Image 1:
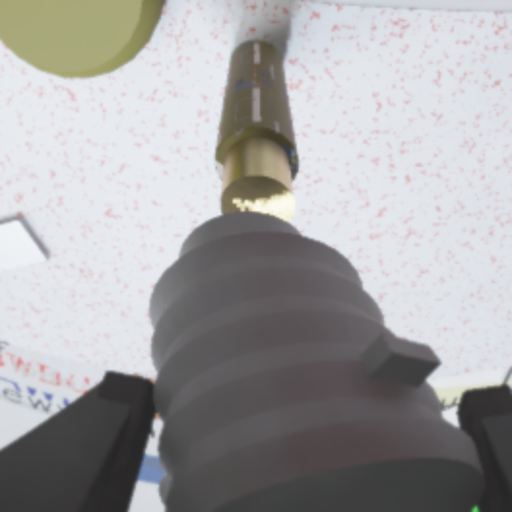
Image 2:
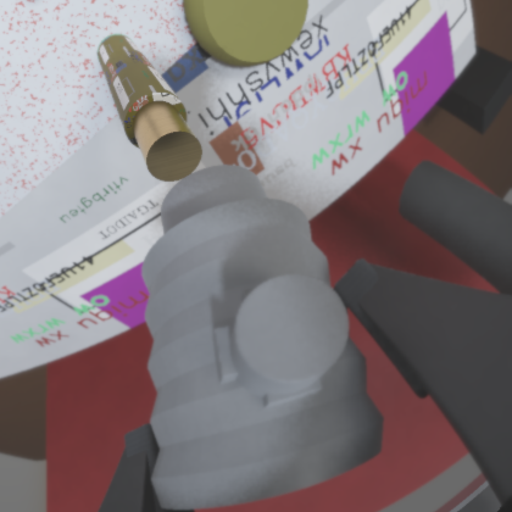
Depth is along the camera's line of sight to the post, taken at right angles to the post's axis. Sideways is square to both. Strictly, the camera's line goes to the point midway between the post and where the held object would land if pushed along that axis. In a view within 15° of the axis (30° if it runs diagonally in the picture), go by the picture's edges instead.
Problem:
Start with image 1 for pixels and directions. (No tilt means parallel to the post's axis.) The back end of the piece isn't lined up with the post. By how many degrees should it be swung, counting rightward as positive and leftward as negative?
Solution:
-9°

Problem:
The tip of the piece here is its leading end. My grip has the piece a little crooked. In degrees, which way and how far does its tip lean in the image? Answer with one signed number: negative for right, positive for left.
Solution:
9°

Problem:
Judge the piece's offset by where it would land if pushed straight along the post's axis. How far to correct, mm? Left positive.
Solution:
-3 mm

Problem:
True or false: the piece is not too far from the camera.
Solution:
True
